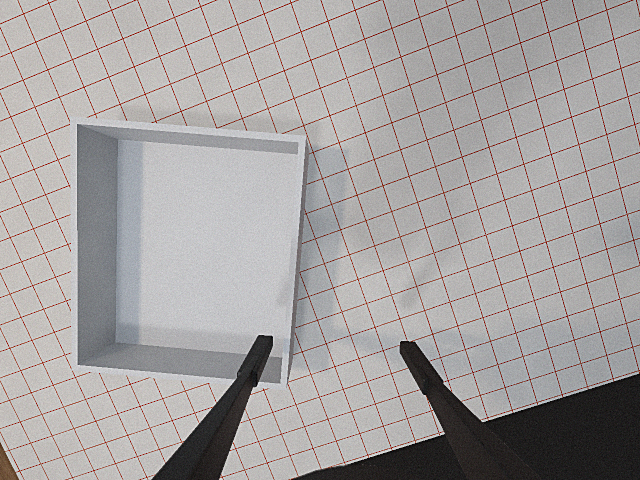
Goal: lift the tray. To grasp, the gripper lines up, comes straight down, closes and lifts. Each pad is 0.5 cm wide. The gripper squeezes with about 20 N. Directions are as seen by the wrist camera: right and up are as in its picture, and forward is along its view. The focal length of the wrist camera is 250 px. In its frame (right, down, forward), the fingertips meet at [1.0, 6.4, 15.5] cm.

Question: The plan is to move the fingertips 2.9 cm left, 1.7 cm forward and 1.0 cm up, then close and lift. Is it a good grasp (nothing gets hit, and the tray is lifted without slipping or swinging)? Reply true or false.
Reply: true

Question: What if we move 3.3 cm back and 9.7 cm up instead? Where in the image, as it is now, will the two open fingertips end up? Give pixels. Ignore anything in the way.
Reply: [260, 169] and [420, 174]

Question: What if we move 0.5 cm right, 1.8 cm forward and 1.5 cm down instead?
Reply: [285, 352] and [398, 357]

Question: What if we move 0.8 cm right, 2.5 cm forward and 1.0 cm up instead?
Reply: [290, 313] and [399, 317]
